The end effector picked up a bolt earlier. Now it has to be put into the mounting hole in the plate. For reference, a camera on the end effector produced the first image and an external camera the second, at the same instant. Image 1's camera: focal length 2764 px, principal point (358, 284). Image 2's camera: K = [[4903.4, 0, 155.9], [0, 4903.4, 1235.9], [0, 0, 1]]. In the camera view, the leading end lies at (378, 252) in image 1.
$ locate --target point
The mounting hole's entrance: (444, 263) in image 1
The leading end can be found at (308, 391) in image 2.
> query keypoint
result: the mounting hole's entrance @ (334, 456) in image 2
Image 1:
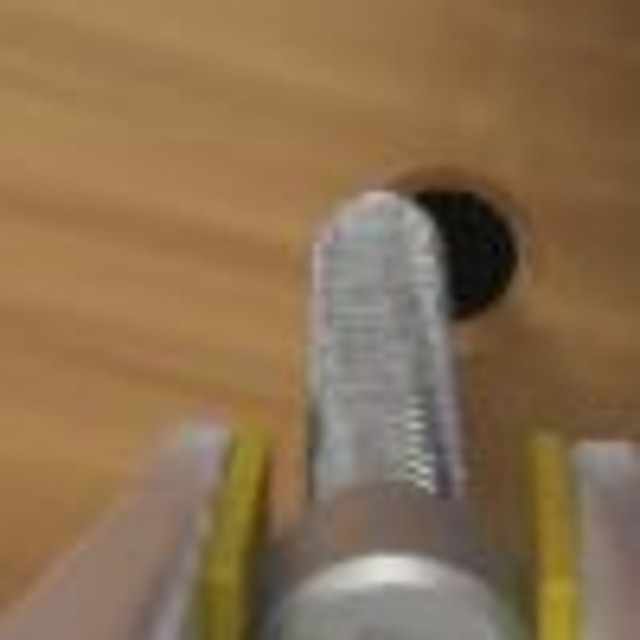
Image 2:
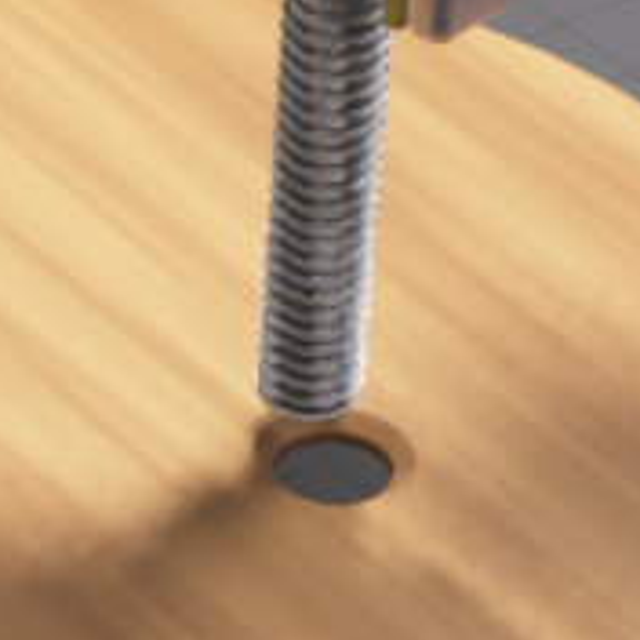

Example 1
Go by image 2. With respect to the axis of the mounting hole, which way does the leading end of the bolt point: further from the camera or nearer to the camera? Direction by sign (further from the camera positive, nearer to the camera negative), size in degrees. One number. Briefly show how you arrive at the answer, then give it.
Leading end at (308, 391)
30 mm back along its center line: (334, 53)
If it were straight, that would be at (332, 36)
The difference has a component of 16.1 px nearer to the camera
At about 7.87 px/mm, that's 16.1 / 7.87 = 2.0 mm
Its rear end leans asin(2.0 / 30) = 4° that way, so its leading end points further from the camera
=> 4

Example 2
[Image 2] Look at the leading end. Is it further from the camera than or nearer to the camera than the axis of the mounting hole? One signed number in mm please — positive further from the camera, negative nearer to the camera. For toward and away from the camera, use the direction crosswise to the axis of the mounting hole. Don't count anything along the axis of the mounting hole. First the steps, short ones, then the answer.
Image 2: leading end at (308, 391), mounting hole at (334, 456)
Image 1: leading end at (378, 252), mounting hole at (444, 263)
Let g be the gap along the axis, d the offset away from image 2's camera, and s the offset to the right in image 2
s ≈ -2.3 mm
In image 2 it looks 4.6 mm out along the axis: 0.8 g + 0.59 d = 4.6
In image 1 it looks -0.5 mm out along the axis: 0.29 g - 0.76 d - 0.58 s = -0.5
Solving: g = 3.1 mm, d = 3.6 mm
=> 3.6

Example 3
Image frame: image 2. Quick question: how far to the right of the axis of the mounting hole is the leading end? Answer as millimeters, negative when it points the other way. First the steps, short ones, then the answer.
Leading end at (308, 391), mounting hole at (334, 456)
Gap along the axis ≈ 3.1 mm
Pushed straight in, it lands at (305, 425)
Its miss has a component of 30.8 px to the left
Scale that way ≈ 13.54 px/mm
Offset = 30.8 / 13.54 = 2.3 mm
=> -2.3
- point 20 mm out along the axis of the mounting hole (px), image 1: (439, 372)
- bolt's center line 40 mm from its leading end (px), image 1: (387, 544)
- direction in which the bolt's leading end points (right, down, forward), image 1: [0.00, -0.35, 0.94]
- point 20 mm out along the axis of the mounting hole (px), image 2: (351, 226)
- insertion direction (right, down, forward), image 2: [-0.03, 0.70, 0.71]
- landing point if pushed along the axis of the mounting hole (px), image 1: (380, 237)

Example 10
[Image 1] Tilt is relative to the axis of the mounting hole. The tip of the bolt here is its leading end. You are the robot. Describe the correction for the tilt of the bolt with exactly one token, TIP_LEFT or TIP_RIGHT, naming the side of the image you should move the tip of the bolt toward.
TIP_RIGHT
